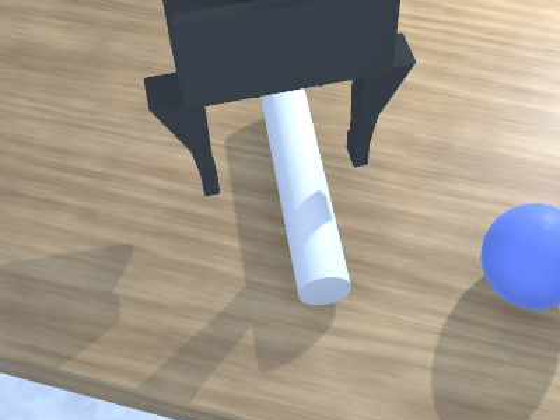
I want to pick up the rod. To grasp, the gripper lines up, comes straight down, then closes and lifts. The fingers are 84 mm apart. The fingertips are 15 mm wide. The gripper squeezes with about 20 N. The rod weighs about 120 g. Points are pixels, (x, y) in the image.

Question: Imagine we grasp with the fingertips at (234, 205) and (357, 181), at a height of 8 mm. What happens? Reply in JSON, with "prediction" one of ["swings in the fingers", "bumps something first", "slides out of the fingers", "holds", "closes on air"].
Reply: {"prediction": "holds"}
